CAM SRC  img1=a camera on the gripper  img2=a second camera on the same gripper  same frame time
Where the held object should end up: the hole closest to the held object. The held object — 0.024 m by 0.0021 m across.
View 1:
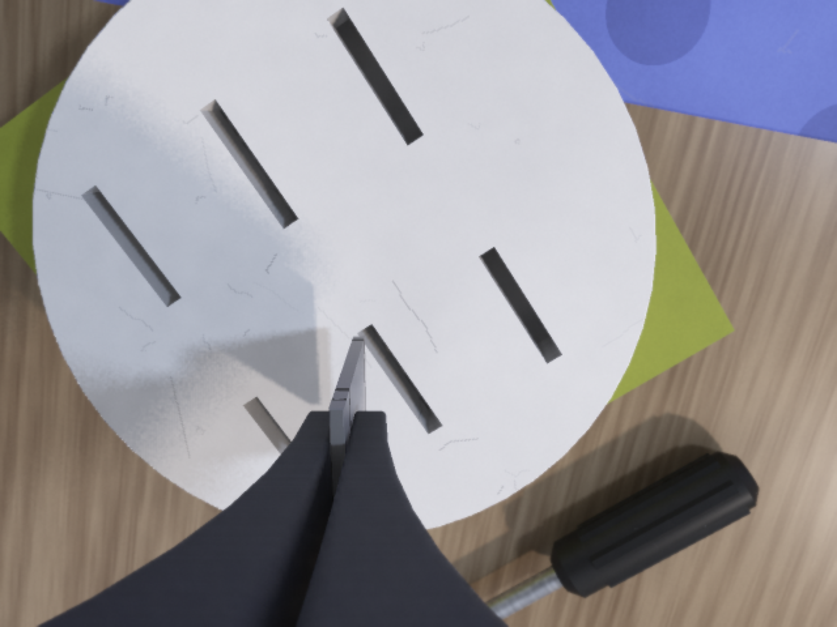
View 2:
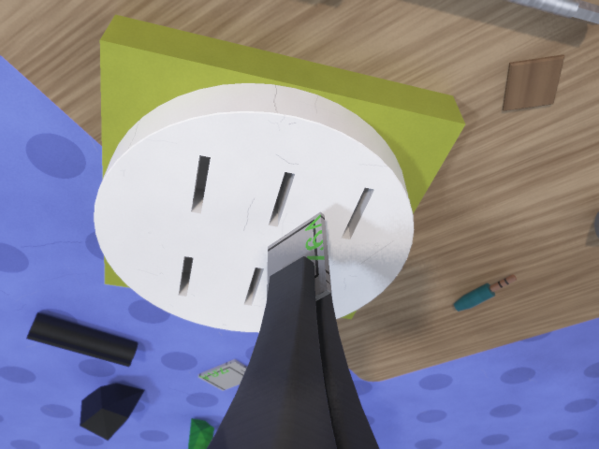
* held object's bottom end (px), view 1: (360, 398)
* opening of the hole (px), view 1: (400, 380)
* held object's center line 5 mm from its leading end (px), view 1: (357, 409)
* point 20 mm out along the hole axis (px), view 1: (397, 422)
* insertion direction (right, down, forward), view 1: [0.01, -0.26, 0.96]
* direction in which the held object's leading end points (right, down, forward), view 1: [0.02, -0.28, 0.96]
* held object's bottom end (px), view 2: (295, 230)
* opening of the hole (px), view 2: (281, 200)
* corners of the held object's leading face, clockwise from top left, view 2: (267, 246), (320, 211), (324, 214), (272, 248)
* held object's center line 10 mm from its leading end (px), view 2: (296, 252)
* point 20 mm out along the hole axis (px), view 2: (280, 243)
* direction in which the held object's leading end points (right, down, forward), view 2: [-0.03, -0.71, 0.71]
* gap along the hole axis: 9.3 mm
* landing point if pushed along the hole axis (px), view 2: (295, 211)
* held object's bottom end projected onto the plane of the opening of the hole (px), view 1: (364, 380)
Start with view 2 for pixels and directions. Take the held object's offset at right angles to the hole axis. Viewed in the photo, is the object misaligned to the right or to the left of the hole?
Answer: Right
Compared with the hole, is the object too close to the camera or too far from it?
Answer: Too far
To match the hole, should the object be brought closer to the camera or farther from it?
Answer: Closer
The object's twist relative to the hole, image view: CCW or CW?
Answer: CW
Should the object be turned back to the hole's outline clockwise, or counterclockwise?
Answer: counterclockwise
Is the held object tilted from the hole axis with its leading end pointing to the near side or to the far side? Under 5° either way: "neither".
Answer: neither
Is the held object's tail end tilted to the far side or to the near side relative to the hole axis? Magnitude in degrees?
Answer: 0°
